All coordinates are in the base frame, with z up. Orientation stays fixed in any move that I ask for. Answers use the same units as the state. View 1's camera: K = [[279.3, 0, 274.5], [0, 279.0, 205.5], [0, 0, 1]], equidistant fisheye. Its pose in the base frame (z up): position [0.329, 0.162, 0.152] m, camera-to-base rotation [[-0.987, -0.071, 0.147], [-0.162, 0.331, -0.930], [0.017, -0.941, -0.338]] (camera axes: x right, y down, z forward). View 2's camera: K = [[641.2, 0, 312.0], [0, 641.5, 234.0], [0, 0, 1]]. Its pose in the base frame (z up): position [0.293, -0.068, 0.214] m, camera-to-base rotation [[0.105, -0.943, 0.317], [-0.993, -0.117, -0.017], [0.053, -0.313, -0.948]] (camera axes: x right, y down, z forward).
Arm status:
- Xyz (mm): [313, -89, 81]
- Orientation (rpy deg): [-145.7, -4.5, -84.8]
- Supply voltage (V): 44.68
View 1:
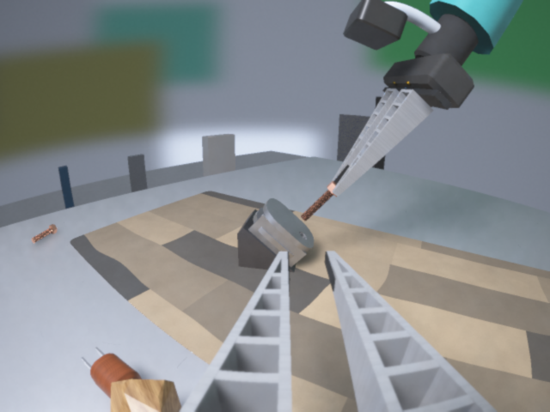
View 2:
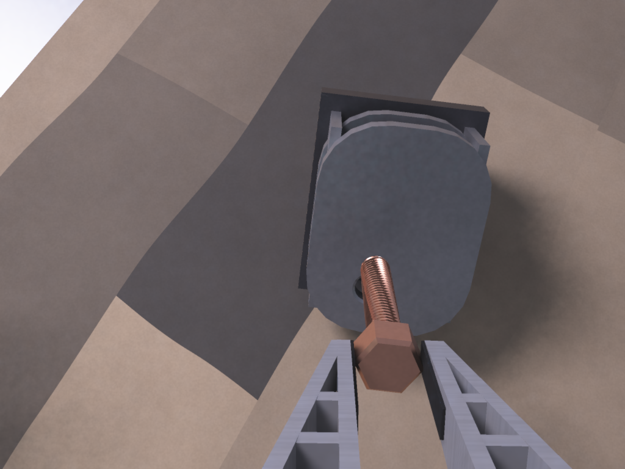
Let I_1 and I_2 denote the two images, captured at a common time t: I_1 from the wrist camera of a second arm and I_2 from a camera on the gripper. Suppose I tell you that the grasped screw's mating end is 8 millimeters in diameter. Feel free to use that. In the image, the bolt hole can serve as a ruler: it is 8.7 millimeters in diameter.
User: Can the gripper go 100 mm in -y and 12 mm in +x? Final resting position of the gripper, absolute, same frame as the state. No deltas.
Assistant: [325, -189, 81]

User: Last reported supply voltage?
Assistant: 44.68 V
